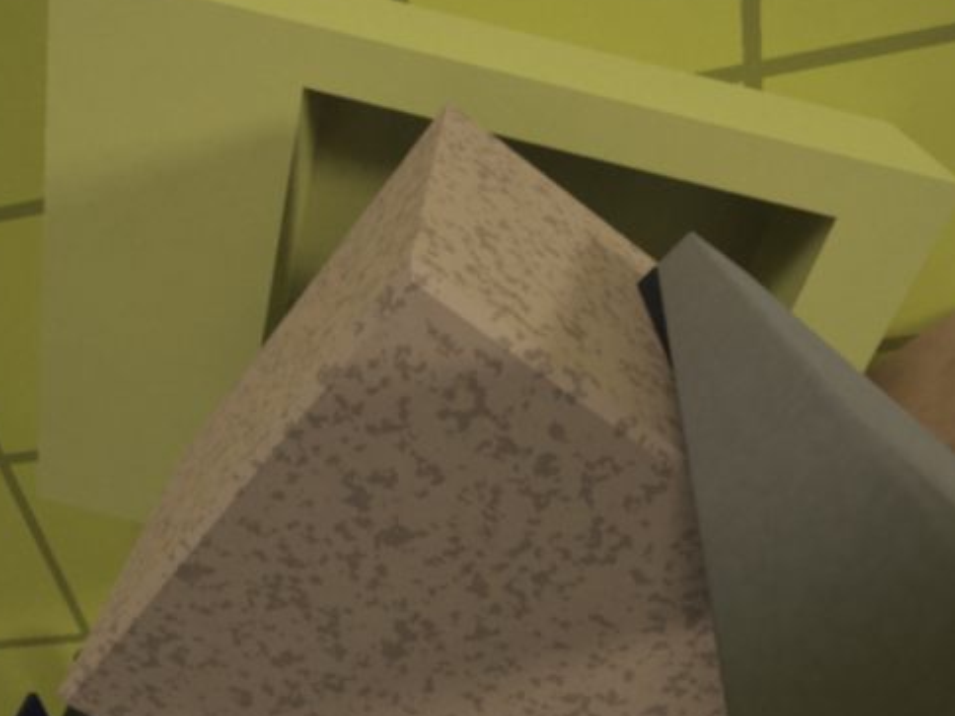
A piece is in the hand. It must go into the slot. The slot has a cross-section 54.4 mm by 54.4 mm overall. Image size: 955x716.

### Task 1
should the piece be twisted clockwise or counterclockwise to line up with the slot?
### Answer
counterclockwise
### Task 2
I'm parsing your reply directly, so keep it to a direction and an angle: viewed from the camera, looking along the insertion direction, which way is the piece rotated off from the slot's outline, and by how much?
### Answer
clockwise 24°
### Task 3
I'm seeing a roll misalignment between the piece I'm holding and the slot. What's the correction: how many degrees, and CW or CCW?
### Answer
24° CCW
